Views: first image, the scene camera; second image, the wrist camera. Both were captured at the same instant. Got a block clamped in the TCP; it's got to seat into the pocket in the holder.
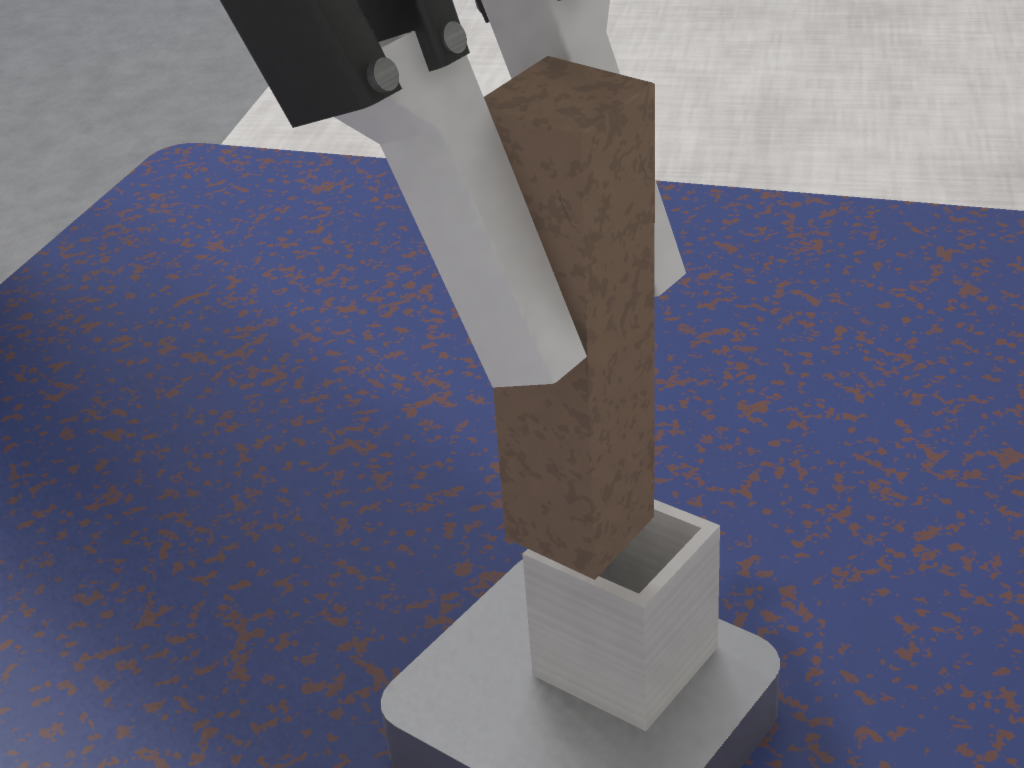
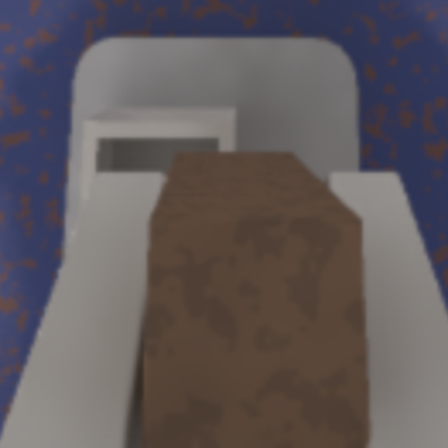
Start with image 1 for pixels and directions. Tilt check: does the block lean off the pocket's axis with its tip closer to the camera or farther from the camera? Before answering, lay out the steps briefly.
If it were straight, the block would be seen about 50° from end-on
It's seen about 47° from end-on
Its back end leans 50 - 47 = 3° closer to the camera, so its tip points farther from the camera
Final answer: Farther
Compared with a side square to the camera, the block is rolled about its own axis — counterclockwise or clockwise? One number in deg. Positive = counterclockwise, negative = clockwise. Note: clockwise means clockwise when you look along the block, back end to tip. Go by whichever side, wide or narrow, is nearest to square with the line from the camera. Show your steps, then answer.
Across its tip, its midline runs from [536, 509] to [625, 548]
Square to the camera, that would run from [526, 530] to [633, 526]
So it's rolled about 36° clockwise
Final answer: -36
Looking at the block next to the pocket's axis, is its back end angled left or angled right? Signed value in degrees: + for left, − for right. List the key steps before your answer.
Tip at [580, 528]
50 mm back along its center line: [571, 306]
If it were straight, that would be at [568, 298]
The difference has a component of 3.0 px right
At about 6.01 px/mm, that's 3.0 / 6.01 = 0.5 mm
Its back end leans asin(0.5 / 50) = 1° that way, so its tip points left
Final answer: -1
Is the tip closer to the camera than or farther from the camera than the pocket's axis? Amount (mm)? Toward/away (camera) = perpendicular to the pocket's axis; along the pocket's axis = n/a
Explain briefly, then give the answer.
Tip at [580, 528], pocket at [621, 539]
Gap along the axis ≈ 13.2 mm
Pushed straight in, it lands at [582, 581]
Its miss has a component of 40.8 px closer to the camera
Scale that way ≈ 3.41 px/mm
Offset = 40.8 / 3.41 = 12.0 mm
Final answer: 12.0 mm closer
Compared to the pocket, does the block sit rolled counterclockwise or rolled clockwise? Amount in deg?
0°
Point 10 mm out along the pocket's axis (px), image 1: [620, 500]
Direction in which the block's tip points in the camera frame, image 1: [0.06, 0.80, 0.60]
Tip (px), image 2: [233, 218]
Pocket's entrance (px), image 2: [155, 208]
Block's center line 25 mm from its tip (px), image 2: [237, 240]
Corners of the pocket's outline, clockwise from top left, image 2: [97, 137], [219, 138], [217, 282], [89, 282]
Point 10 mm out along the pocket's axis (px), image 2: [151, 218]
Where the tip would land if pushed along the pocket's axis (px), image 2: [234, 205]
